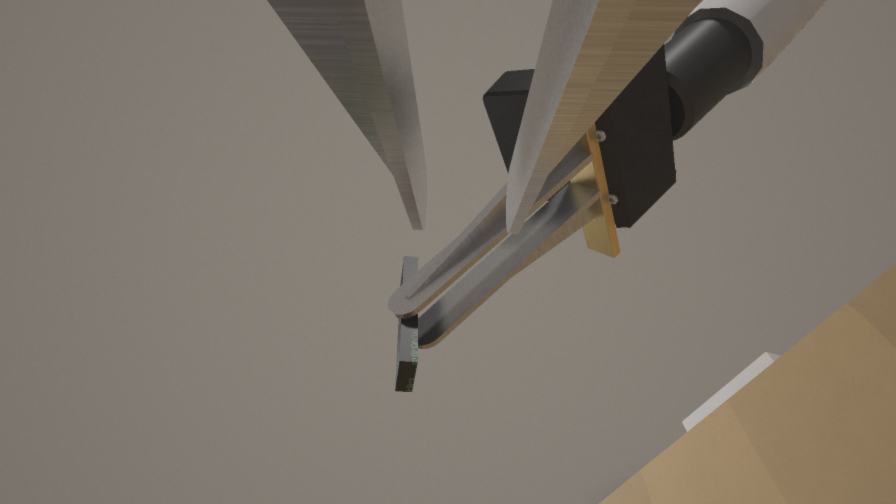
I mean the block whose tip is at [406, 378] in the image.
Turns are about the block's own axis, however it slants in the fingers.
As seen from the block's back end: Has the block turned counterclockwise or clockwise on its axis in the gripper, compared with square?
counterclockwise
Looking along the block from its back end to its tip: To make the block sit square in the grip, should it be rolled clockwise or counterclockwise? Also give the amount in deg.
31° clockwise
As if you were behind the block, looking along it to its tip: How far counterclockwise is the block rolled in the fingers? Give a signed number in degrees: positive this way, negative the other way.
31
